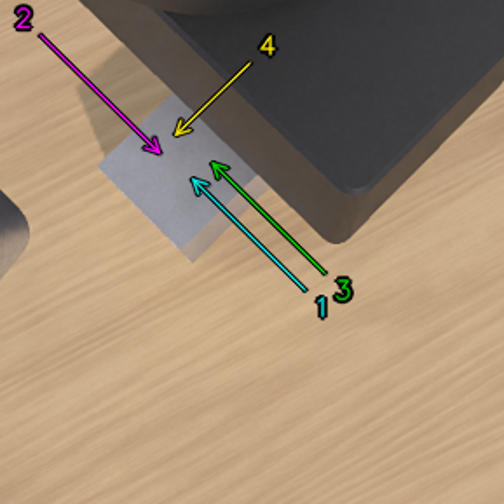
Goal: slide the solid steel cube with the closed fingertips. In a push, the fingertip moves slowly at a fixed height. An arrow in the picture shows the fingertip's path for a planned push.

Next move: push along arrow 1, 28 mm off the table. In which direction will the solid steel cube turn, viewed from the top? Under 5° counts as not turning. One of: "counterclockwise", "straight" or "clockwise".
straight
